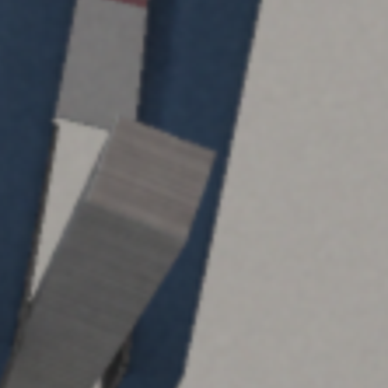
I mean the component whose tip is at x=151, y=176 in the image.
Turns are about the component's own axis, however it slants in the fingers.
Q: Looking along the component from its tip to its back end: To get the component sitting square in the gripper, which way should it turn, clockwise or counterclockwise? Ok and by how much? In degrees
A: Counterclockwise, 8.4 deg

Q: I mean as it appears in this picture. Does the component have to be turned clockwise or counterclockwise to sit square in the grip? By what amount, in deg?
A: Counterclockwise, 8.4 deg
